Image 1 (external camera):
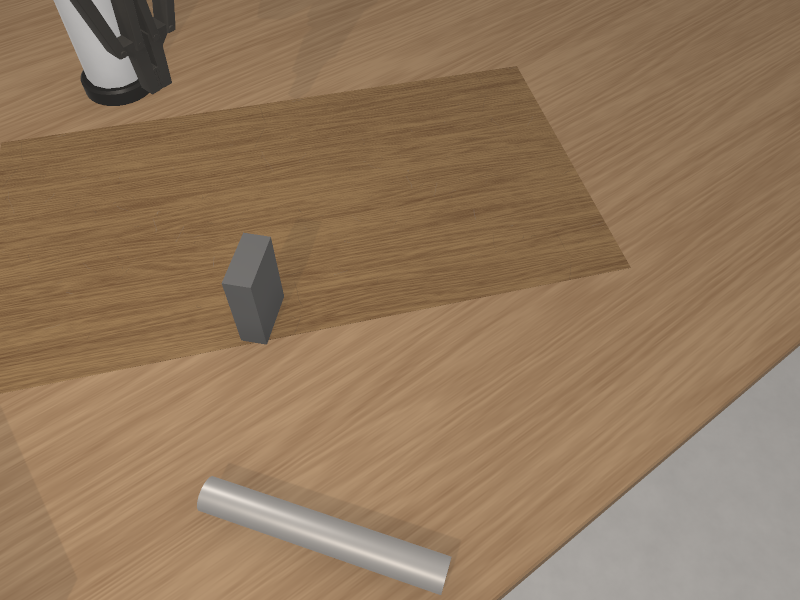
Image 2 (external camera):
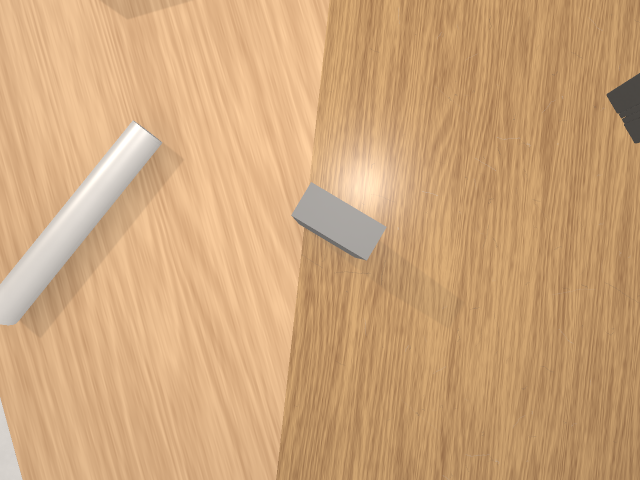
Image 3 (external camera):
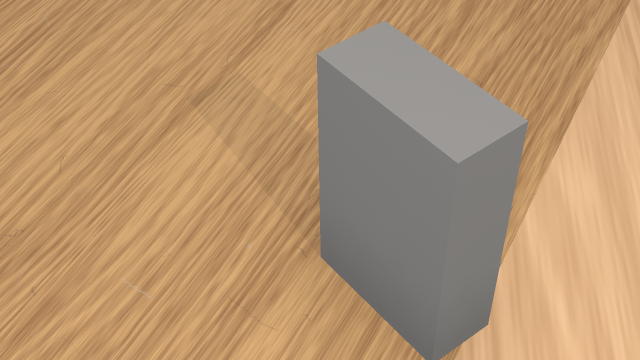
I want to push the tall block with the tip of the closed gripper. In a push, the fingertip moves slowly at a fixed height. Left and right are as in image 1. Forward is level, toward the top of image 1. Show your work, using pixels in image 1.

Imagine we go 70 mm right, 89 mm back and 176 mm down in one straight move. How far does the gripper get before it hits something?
Path of the gripper's tip: (157, 85) to (264, 302)
Height above the table: 214 mm to 38 mm
After 145 mm, a finger hits the tall block at (240, 245).
Answer: About 145 mm
